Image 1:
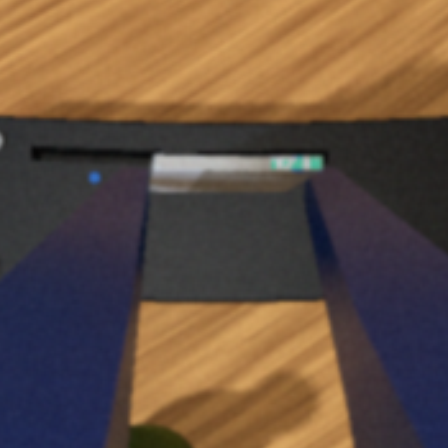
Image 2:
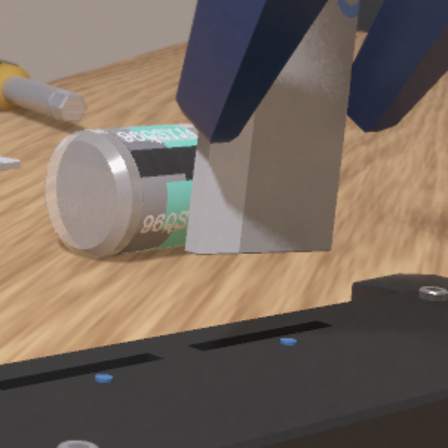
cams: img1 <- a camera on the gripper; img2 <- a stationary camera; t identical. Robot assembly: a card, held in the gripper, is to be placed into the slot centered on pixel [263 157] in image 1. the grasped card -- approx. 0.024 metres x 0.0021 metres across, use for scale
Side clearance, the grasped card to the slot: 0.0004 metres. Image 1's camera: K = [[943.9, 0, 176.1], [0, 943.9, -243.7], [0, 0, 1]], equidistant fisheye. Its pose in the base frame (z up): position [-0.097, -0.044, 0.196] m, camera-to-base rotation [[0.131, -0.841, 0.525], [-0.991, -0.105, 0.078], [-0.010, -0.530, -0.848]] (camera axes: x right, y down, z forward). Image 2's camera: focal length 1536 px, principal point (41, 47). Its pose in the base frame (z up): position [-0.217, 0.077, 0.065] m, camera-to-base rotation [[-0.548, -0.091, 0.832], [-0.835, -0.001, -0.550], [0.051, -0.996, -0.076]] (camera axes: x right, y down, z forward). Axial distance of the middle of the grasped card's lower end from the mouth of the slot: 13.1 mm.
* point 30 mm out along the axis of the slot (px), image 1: (277, 133)
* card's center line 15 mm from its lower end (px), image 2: (274, 128)
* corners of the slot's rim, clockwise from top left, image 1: (197, 150), (328, 149), (328, 164), (197, 165)
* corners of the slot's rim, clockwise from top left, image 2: (186, 345), (316, 320), (334, 325), (203, 351)
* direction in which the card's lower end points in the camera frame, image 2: [-0.11, 0.99, 0.03]
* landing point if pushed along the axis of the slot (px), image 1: (213, 193)
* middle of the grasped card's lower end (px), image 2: (260, 251)

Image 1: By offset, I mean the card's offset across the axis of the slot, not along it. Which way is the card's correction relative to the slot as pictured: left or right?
Right

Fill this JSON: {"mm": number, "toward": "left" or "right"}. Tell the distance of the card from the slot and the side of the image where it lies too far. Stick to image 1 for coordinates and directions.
{"mm": 9.4, "toward": "left"}
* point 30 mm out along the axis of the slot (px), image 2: (277, 103)

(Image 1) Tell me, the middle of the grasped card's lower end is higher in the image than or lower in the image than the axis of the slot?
lower

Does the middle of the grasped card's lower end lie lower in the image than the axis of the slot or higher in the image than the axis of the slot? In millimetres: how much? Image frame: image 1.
6.8 mm lower
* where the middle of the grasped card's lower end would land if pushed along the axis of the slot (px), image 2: (253, 358)
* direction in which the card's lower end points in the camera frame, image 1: [-0.07, 0.53, 0.85]
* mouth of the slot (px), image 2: (262, 335)
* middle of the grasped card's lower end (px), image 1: (215, 186)

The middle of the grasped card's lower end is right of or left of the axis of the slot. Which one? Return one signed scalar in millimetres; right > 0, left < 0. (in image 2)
-0.9

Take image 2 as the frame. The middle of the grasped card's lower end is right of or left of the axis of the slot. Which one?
left
